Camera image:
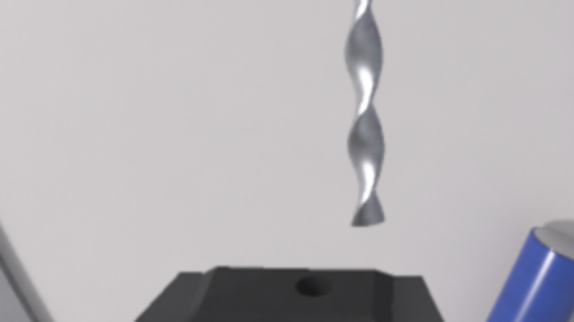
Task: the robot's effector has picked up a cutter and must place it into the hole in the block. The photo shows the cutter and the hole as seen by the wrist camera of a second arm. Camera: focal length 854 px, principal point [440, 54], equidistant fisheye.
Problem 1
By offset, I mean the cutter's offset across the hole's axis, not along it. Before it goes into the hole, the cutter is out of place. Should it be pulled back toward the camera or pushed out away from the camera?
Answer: Pulled back

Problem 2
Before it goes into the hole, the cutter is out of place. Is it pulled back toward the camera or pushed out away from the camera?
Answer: Pushed out

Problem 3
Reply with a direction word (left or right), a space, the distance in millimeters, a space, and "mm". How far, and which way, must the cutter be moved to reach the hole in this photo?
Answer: left 6.4 mm
